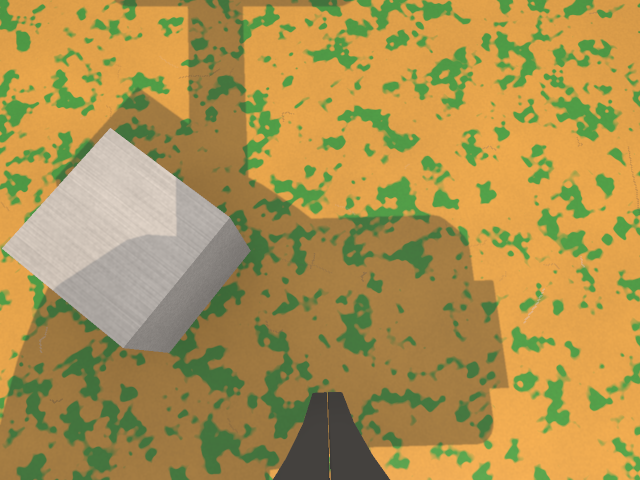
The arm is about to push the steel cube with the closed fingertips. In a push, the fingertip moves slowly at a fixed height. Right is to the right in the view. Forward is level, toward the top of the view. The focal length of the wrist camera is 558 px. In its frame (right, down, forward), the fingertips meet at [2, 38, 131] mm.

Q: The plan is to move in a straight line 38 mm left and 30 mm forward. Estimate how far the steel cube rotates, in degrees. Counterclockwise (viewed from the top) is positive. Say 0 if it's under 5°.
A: 0

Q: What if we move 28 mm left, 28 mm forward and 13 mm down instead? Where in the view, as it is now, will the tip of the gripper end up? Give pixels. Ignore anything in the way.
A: [223, 292]
